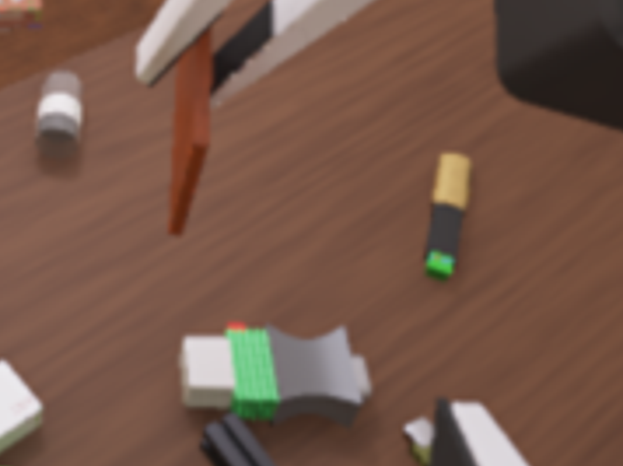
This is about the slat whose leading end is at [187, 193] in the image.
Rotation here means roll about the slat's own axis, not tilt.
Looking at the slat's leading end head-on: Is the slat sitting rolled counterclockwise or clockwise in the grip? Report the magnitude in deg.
23° counterclockwise
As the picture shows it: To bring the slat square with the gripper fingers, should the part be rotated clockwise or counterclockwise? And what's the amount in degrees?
23° clockwise
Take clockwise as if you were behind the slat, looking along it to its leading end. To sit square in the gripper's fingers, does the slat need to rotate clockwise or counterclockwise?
Counterclockwise
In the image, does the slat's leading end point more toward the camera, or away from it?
Toward
